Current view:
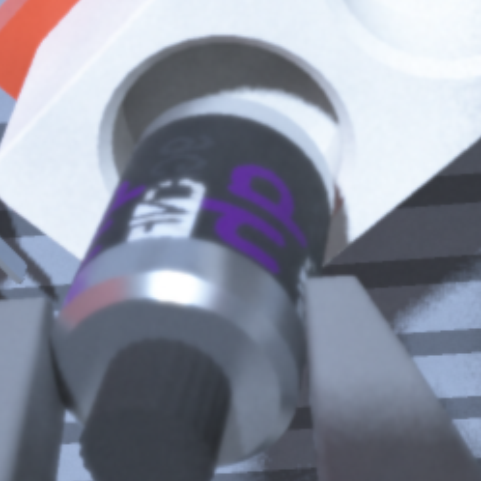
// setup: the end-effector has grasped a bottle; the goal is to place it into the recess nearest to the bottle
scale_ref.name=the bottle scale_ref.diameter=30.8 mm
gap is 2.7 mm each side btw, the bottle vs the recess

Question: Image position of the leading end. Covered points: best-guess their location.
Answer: x=232, y=183
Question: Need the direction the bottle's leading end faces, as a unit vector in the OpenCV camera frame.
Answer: [0.14, -0.61, 0.78]
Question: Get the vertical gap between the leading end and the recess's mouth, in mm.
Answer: 8.0 mm
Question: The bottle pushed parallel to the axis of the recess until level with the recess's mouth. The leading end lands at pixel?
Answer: x=234, y=157
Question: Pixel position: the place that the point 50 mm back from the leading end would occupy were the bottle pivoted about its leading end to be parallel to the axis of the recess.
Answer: x=217, y=403
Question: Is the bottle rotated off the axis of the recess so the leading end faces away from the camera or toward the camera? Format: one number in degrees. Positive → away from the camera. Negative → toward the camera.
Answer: -1.3
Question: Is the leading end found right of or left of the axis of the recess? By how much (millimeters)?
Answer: Right, 1.2 mm
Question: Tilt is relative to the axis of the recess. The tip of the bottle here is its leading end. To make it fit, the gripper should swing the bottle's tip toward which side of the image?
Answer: Left
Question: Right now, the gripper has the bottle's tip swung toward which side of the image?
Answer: Right
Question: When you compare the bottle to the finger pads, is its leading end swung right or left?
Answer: Right
